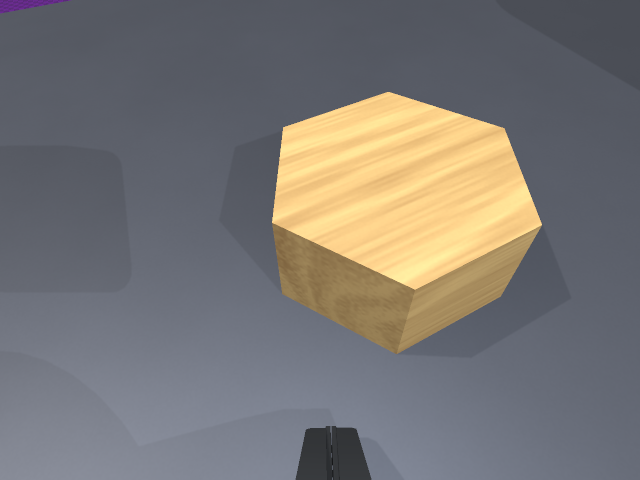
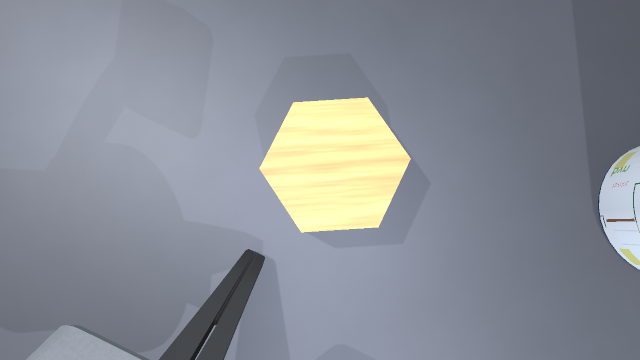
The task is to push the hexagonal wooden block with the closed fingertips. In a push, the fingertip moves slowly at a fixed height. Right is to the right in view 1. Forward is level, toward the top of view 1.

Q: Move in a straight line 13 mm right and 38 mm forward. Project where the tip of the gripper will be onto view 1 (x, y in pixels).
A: (376, 295)

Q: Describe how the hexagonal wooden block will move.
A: It slides along with almost no turn.
